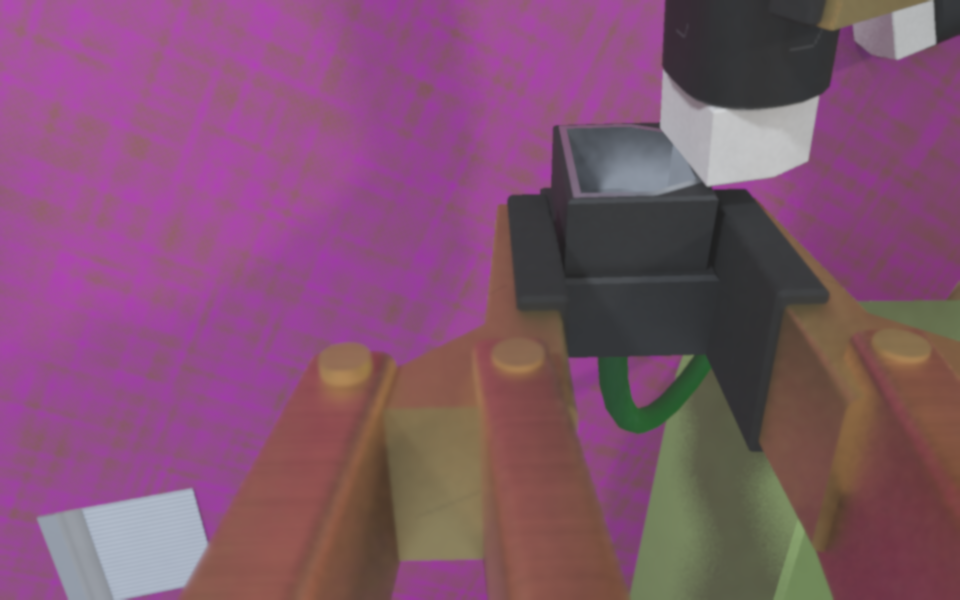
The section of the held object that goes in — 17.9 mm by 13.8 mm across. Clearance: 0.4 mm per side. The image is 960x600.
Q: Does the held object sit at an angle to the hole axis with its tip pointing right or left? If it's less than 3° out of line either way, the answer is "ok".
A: right

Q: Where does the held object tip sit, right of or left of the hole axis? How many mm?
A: right, 13.1 mm

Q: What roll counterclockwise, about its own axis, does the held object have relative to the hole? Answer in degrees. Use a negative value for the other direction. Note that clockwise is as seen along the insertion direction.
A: 7

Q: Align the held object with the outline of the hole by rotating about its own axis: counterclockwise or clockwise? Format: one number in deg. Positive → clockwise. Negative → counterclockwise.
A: 7

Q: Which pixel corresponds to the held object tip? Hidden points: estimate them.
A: (733, 149)

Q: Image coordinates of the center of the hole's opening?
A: (628, 157)

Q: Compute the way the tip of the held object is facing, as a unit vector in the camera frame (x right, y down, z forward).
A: [0.09, 0.81, 0.58]

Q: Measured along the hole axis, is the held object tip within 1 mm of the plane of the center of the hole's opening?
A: yes

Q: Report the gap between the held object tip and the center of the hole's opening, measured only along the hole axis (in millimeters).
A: 0.8 mm

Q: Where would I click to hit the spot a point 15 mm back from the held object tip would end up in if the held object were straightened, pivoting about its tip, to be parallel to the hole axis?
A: (755, 33)

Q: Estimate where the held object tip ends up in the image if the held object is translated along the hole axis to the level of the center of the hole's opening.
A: (732, 154)

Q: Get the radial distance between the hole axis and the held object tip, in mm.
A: 13.5 mm

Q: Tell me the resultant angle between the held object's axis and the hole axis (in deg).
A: 4°
